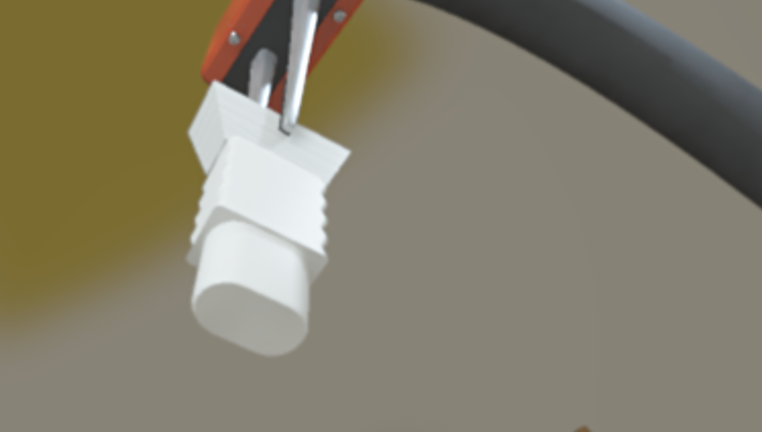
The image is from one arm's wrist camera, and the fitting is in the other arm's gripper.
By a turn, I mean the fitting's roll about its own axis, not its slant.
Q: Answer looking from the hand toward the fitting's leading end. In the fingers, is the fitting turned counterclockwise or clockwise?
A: clockwise
